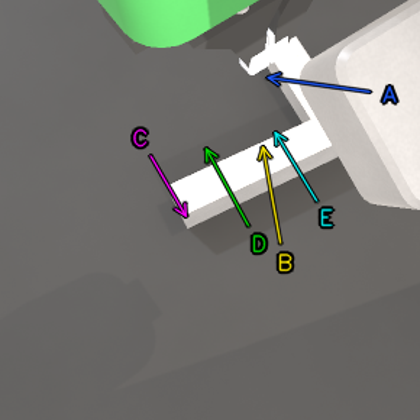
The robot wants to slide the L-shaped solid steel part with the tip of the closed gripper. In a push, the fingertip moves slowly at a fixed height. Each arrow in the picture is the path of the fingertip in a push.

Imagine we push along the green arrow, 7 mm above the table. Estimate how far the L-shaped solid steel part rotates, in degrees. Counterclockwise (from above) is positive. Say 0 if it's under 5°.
-34
